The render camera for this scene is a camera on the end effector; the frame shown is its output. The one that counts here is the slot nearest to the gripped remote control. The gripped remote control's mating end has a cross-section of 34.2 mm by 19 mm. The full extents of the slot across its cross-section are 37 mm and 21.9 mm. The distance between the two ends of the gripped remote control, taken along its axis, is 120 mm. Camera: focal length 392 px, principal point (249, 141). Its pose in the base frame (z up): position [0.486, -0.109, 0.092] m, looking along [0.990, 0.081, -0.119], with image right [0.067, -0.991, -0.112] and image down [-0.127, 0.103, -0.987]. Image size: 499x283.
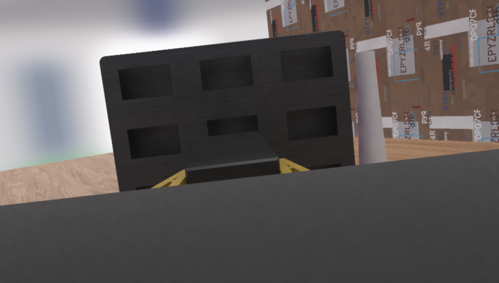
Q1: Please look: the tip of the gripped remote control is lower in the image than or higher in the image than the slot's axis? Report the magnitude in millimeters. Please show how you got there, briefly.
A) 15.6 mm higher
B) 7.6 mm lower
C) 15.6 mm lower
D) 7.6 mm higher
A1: Tip at (232, 147), slot at (233, 132)
Gap along the axis ≈ 27.1 mm
Pushed straight in, it lands at (233, 142)
Its miss has a component of 10.4 px down in the image
Scale that way ≈ 1.36 px/mm
Offset = 10.4 / 1.36 = 7.6 mm
So: B

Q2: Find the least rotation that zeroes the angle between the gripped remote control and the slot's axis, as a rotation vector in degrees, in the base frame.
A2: [0, 0, -1]

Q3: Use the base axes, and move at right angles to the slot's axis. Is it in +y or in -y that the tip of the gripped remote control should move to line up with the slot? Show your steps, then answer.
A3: Move right ≈ 0.3 mm, along [0.10, -0.99, -0.11]
Move down in the image ≈ -7.7 mm, along [-0.01, 0.11, -0.99]
y: 0.3 × -0.99 + -7.7 × 0.11 = -1.1 mm
So: -y

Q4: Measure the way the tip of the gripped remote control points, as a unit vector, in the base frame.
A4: [0.99, 0.12, -0.01]

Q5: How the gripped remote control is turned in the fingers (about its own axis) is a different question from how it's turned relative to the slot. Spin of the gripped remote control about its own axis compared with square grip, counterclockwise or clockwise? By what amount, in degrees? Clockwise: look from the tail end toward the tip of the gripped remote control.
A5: 0 degrees

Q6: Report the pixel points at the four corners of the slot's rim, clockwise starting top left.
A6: (206, 120), (257, 114), (260, 144), (210, 150)

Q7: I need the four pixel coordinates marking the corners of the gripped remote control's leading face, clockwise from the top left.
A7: (206, 137), (255, 132), (258, 157), (210, 163)

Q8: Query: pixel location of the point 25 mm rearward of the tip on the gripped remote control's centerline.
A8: (233, 152)

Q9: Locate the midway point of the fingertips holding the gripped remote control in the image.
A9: (235, 176)

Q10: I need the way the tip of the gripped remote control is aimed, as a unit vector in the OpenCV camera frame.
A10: [-0.05, -0.11, 0.99]

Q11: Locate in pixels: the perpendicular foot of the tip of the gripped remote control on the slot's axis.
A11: (233, 136)

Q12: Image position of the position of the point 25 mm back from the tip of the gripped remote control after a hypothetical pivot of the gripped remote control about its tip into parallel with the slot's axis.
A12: (232, 153)

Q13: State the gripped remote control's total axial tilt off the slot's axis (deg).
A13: 1
